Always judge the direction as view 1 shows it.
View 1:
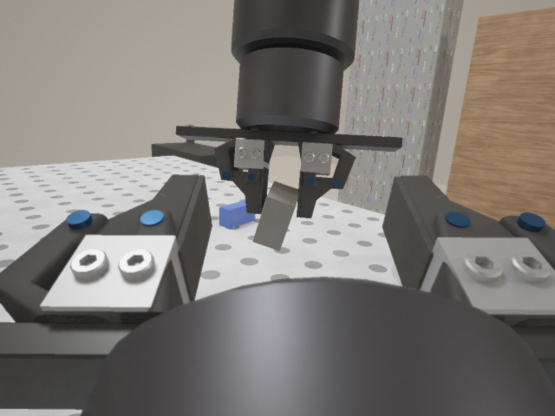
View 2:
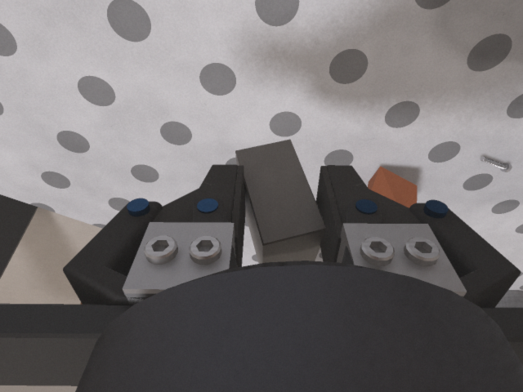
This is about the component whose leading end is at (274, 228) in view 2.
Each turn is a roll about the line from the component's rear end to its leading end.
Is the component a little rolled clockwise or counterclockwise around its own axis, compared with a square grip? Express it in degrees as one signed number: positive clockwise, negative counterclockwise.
15
